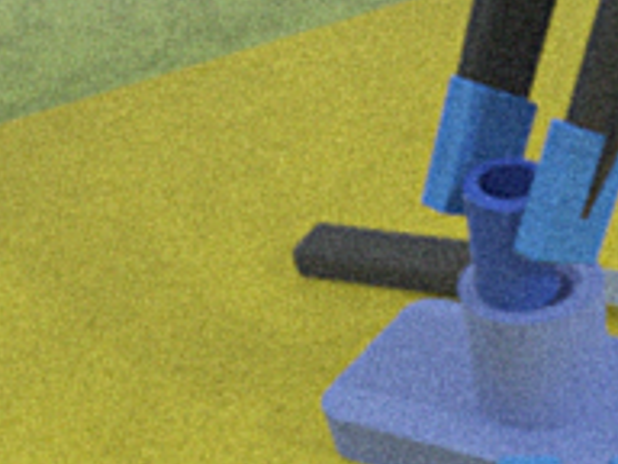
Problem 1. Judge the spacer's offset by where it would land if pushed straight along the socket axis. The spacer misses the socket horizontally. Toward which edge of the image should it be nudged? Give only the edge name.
right

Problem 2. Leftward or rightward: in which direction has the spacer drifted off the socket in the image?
Leftward

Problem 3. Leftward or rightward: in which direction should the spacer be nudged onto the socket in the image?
Rightward

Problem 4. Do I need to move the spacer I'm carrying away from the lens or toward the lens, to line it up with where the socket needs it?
I need to move it away from the lens.

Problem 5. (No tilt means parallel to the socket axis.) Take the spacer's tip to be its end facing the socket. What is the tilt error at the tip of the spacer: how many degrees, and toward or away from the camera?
6° away from the camera

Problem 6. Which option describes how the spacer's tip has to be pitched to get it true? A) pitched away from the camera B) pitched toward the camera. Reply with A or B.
B

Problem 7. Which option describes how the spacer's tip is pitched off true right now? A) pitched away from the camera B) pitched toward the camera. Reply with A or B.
A
